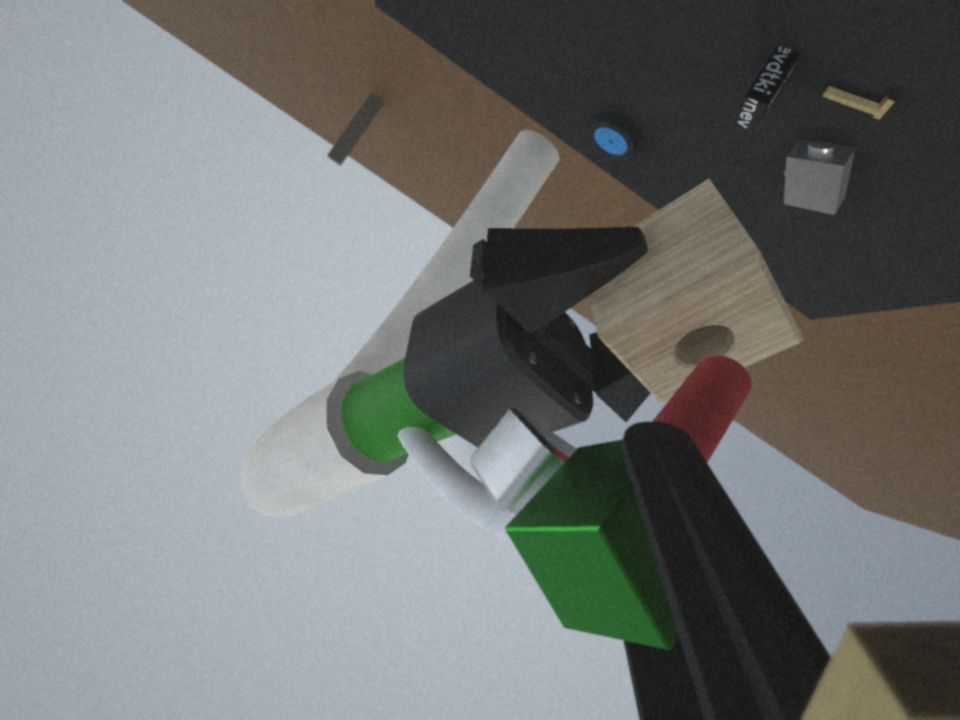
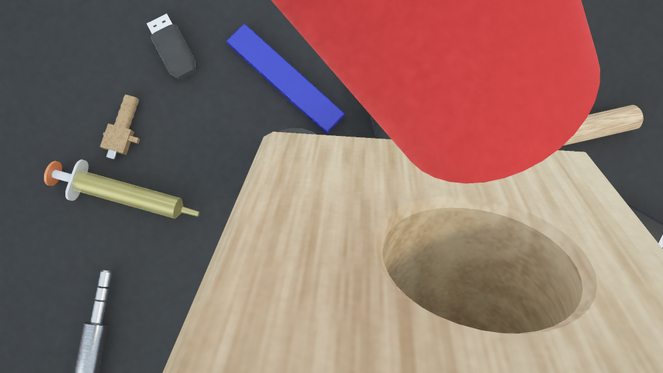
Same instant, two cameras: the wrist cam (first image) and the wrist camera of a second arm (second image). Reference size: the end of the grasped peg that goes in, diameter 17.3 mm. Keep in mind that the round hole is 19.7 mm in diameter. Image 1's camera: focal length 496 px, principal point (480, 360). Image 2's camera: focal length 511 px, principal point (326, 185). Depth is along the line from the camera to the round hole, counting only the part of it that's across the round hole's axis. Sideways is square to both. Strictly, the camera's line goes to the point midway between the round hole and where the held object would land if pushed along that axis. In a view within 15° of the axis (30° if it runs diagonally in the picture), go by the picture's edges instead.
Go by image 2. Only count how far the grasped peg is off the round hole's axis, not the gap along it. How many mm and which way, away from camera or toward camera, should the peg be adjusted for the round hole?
0.6 mm toward the camera.

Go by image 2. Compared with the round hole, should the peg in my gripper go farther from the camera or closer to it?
It should go closer to the camera.

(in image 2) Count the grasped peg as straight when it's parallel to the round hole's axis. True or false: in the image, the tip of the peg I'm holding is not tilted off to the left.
True

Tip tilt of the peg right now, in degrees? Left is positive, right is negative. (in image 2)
-24°

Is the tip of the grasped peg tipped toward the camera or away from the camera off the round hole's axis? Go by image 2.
Away

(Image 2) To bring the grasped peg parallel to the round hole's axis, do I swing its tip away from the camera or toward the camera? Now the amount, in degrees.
36° toward

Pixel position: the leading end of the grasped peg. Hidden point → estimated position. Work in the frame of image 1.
(723, 377)

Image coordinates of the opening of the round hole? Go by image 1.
(705, 347)

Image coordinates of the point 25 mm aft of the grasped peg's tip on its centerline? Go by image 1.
(695, 417)

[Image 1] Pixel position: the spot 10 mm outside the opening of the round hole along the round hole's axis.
(715, 369)

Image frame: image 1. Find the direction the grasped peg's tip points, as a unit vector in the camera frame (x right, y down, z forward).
[0.63, -0.44, 0.64]

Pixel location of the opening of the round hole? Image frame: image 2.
(480, 252)

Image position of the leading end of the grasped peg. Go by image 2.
(493, 105)

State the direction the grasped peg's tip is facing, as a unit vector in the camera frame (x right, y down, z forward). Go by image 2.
[0.55, 0.47, 0.69]

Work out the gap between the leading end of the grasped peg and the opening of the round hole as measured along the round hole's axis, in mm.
15.3

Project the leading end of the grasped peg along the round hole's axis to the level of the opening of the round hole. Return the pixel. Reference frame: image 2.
(463, 244)

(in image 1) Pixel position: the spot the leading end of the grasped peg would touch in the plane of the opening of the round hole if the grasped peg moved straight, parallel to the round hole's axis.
(707, 343)

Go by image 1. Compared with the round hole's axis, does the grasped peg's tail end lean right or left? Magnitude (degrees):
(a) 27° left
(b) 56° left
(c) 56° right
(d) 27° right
a

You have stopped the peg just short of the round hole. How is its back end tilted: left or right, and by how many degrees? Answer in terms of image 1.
Left, 27°

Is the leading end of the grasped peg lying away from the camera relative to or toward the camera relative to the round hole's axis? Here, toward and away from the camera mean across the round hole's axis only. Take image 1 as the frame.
Toward

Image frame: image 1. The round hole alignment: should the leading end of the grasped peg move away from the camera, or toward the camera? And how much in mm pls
1.6 mm away

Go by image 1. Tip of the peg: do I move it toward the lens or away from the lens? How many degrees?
Toward the lens, 34°

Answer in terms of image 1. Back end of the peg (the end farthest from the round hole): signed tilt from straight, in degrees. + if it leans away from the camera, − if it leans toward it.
-34°
